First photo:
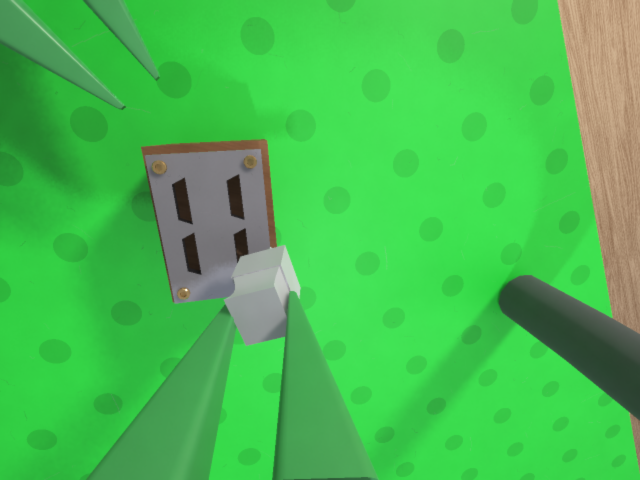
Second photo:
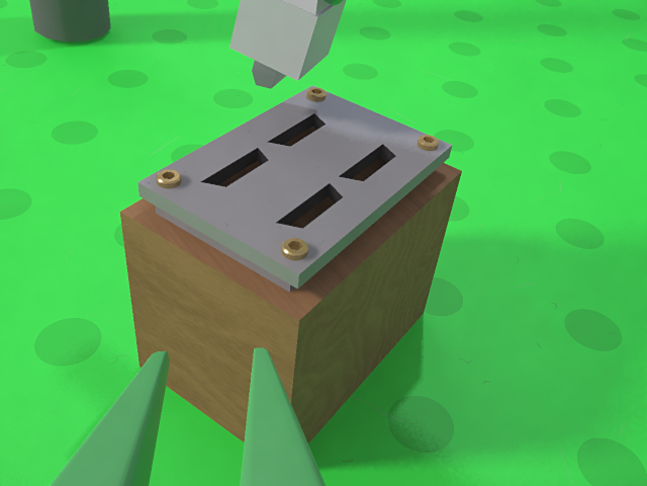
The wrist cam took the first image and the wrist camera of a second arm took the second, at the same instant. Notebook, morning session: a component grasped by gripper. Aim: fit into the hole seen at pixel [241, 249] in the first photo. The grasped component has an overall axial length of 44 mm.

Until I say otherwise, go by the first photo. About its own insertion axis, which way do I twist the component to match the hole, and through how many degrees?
Clockwise, through 14 degrees.

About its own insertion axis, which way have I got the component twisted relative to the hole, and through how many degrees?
Counterclockwise, through 14 degrees.

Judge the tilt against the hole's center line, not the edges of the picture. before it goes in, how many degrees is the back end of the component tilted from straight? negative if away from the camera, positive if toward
-7°

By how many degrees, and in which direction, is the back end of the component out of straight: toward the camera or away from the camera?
7°, away from the camera

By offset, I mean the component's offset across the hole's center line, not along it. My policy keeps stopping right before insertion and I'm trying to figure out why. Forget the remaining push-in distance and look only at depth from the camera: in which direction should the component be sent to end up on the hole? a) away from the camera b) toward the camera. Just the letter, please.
b

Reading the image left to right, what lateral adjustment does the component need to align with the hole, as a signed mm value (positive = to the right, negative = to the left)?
-15.8 mm

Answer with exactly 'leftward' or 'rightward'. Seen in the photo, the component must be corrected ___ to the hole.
leftward

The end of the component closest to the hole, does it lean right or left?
It leans right.

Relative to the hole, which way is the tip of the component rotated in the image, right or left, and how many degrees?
Right, 9 degrees

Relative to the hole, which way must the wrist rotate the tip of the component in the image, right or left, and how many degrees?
Left, 9 degrees
